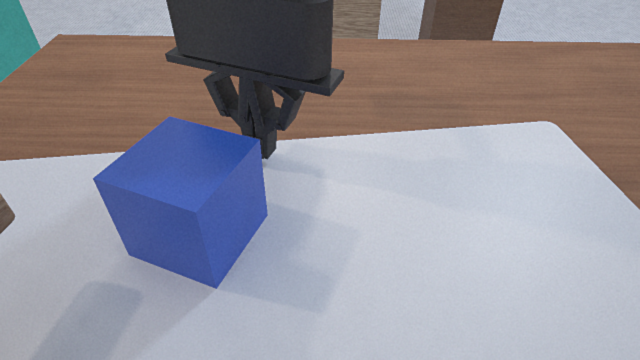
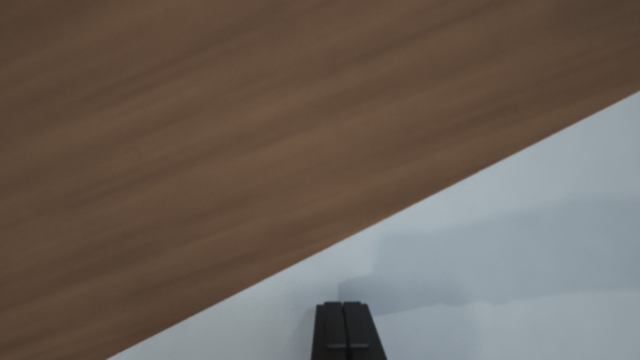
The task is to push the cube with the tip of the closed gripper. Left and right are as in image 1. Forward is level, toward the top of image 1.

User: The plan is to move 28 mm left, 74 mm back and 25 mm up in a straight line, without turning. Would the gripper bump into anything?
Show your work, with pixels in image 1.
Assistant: Path of the gripper's tip: (261, 150) to (193, 195)
Height above the table: 9 mm to 34 mm
After 40 mm, a finger hits the cube at (209, 132).
Answer: Yes.
